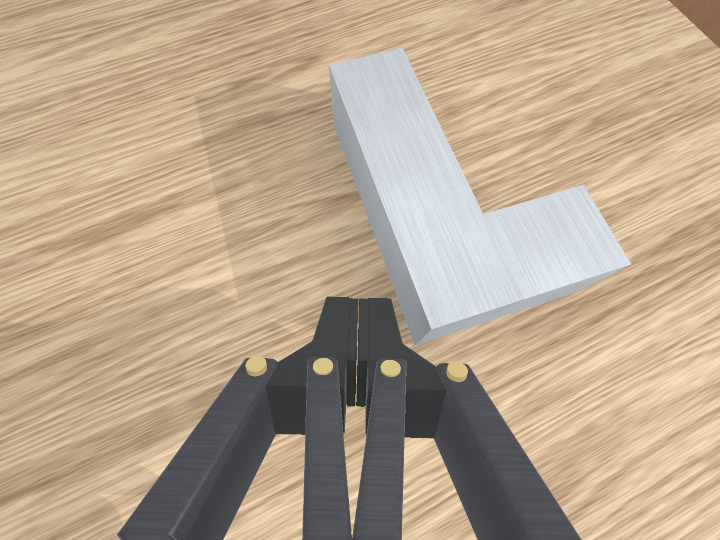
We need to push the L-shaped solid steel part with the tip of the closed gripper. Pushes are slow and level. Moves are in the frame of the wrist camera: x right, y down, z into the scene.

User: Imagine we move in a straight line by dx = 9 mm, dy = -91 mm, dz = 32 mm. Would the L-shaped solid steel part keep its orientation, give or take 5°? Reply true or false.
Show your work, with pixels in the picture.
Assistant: The push goes from (358, 321) to (380, 80).
In the picture, it goes mostly up.
The center of mass is at (439, 208). Projected to the push's height, it's at (444, 197).
The push's line passes left of the center of mass.
Pushing up, left of the center of mass, turns it clockwise.
Answer: false

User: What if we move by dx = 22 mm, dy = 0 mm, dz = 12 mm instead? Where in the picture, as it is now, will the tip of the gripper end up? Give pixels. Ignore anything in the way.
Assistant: (423, 315)

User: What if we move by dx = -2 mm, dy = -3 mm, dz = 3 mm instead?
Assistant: (351, 312)
